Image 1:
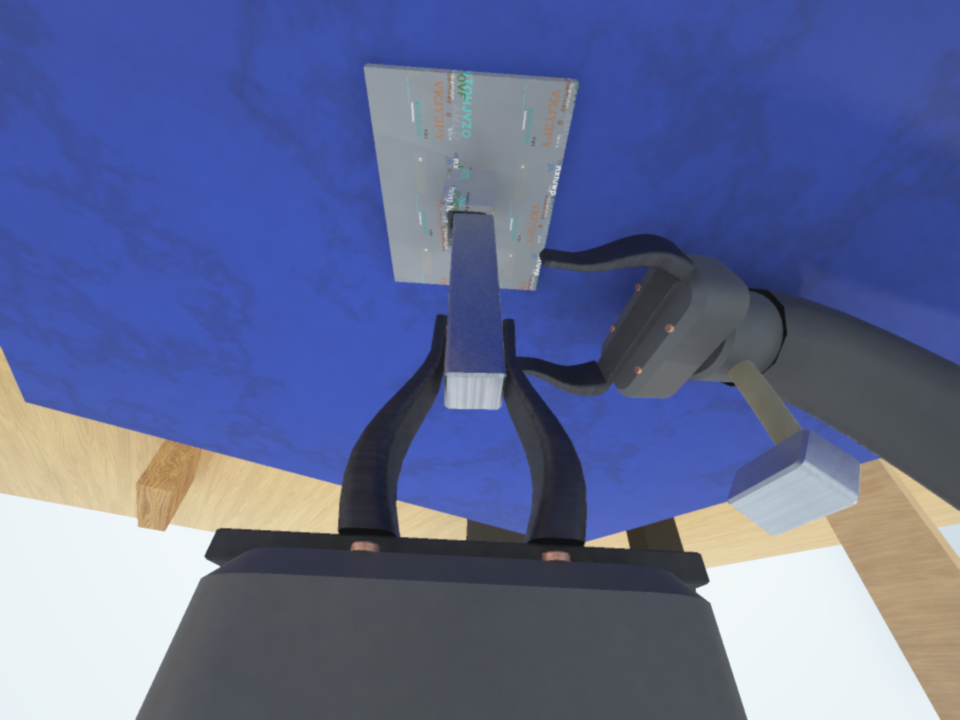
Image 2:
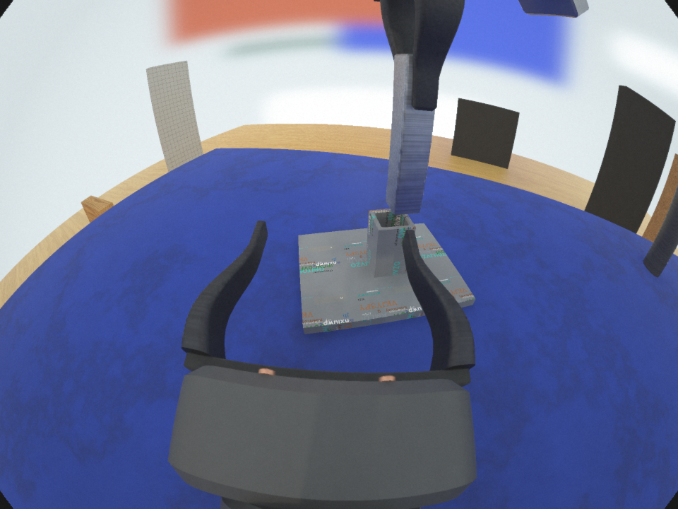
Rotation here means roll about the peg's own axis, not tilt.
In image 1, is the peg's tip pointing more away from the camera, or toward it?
Away
